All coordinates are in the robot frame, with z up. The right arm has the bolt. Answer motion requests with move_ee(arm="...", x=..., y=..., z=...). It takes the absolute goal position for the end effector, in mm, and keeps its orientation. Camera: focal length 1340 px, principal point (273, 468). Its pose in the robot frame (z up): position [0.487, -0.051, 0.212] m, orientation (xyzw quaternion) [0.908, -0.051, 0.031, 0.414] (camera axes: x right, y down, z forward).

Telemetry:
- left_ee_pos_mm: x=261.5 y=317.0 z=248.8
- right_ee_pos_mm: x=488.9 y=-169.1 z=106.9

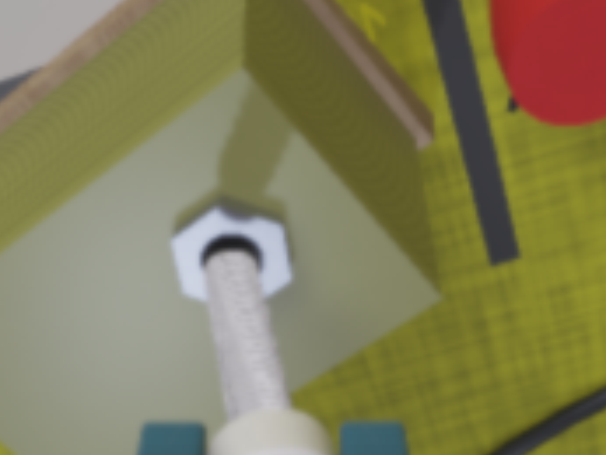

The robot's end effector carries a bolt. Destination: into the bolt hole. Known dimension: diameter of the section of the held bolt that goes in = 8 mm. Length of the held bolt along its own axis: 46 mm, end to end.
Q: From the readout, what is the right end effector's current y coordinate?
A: -169.1
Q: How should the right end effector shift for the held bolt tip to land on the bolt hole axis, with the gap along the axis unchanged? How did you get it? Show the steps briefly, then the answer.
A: Now at x=488.9 y=-169.1 z=106.9
Move by x=-0.4 y=-3.7 z=0.4
x: 488.9 - 0.4 = 488.5
y: -169.1 - 3.7 = -172.8
z: 106.9 + 0.4 = 107.3
=> move_ee(arm="right", x=488.5, y=-172.8, z=107.3)
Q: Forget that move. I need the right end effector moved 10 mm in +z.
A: move_ee(arm="right", x=488.9, y=-169.1, z=116.9)
